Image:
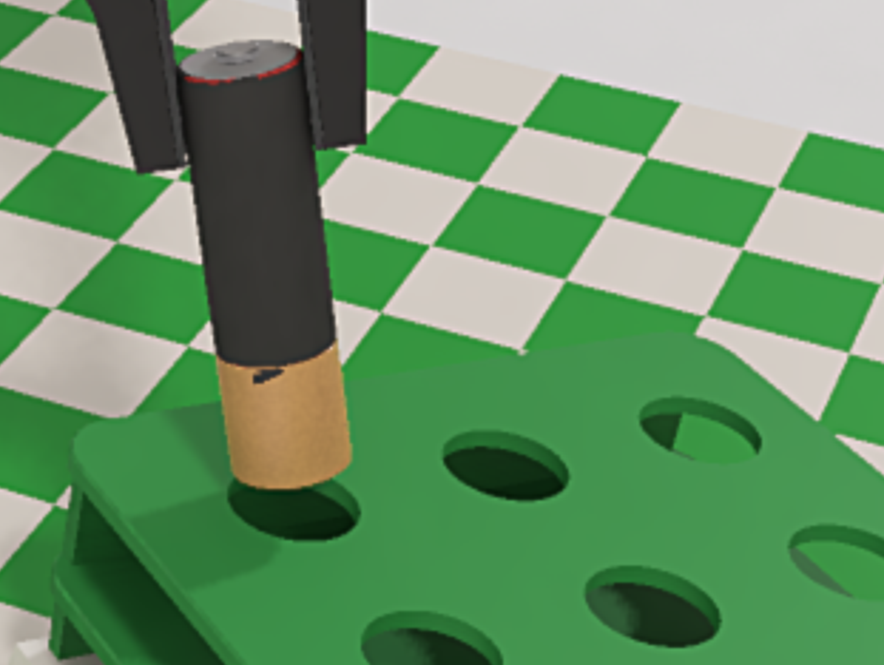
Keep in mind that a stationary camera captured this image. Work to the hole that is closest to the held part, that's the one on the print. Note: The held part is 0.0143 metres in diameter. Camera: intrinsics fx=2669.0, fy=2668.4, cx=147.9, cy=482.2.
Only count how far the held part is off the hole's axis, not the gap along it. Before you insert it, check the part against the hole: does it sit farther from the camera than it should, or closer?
Closer
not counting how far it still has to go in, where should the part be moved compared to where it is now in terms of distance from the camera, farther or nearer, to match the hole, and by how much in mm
farther, 1.0 mm
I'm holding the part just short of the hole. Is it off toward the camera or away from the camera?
It's off toward the camera.
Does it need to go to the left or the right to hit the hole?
right
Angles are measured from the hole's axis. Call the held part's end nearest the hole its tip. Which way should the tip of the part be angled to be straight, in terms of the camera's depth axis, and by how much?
Away from the camera, 5°
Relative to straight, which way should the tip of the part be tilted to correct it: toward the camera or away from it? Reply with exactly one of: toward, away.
away
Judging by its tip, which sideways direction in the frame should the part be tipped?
Left
